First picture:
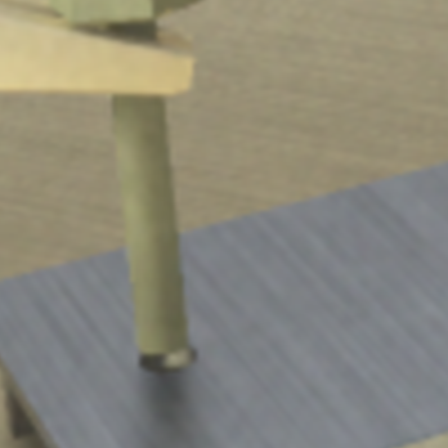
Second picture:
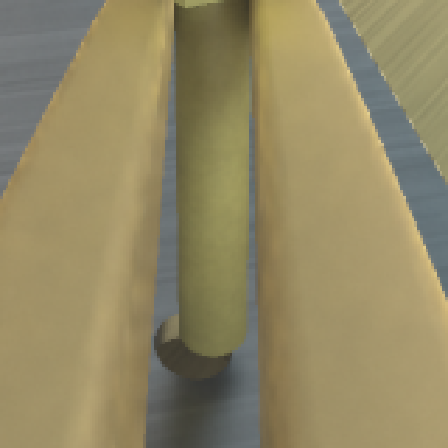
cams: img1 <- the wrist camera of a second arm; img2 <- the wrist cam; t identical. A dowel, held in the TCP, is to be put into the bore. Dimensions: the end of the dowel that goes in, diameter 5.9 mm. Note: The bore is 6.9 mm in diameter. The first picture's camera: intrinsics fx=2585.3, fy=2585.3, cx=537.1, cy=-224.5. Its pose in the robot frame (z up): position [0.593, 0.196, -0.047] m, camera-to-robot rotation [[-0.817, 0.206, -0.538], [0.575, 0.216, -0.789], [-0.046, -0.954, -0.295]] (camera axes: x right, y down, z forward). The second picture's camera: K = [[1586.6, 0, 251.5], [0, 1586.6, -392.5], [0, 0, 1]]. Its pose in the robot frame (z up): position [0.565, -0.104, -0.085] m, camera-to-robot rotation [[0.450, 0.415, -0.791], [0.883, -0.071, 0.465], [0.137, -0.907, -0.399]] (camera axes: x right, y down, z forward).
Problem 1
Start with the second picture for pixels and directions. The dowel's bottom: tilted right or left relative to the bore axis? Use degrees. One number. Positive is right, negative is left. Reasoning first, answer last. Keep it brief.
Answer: Bottom at [213, 330]
30 mm back along its center line: [212, 50]
If it were straight, that would be at [262, 50]
The difference has a component of 49.0 px left
At about 12.89 px/mm, that's 49.0 / 12.89 = 3.8 mm
Its upper end leans asin(3.8 / 30) = 7° that way, so its bottom points right
So: 7

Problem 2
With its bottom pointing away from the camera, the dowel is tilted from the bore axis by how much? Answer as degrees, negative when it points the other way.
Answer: 1
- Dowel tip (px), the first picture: [164, 347]
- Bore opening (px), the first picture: [167, 358]
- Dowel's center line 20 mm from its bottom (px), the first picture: [146, 180]
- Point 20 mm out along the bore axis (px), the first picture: [152, 201]
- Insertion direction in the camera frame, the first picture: [0.05, 0.95, 0.30]
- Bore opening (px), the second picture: [193, 345]
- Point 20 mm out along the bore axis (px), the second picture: [223, 166]
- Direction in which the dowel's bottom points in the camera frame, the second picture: [-0.01, 0.91, 0.41]
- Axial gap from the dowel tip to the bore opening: 2.3 mm
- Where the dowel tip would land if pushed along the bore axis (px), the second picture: [210, 349]
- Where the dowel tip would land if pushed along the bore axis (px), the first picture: [165, 364]
